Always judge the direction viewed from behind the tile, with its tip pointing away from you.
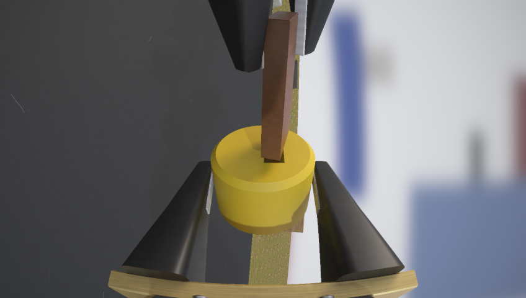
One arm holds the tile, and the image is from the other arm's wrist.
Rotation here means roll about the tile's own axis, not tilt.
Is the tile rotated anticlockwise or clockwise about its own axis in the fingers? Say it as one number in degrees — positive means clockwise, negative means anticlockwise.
-29
